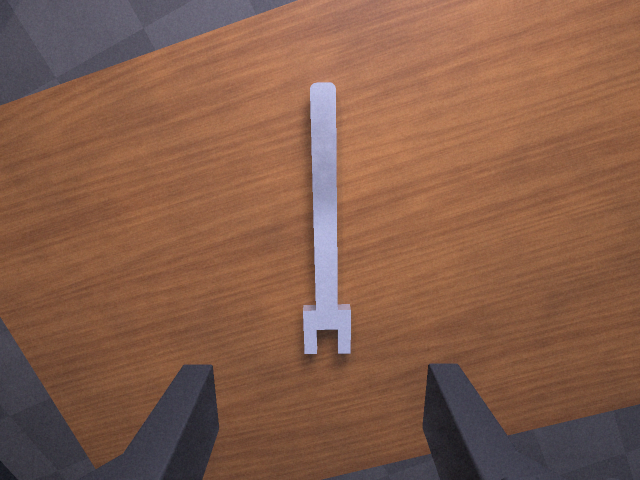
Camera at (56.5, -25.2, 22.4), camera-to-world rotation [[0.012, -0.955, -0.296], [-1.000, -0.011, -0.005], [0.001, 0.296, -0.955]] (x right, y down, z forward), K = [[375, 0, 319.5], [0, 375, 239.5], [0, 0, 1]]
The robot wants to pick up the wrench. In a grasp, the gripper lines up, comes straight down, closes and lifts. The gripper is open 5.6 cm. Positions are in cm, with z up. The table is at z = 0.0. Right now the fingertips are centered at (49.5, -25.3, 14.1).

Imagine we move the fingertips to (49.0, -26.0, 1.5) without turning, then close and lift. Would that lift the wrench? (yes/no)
no

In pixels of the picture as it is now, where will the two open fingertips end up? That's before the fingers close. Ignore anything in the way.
(283, 256) and (377, 255)

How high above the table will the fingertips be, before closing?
1.5 cm
